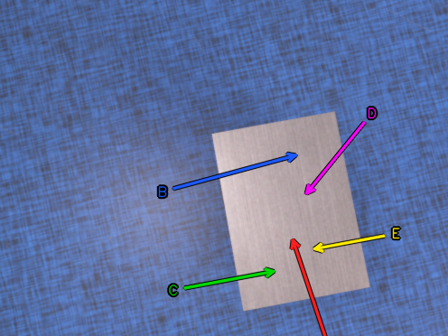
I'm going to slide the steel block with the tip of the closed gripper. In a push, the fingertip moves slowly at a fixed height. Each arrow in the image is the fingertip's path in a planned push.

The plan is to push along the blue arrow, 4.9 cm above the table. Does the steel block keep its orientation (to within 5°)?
No.
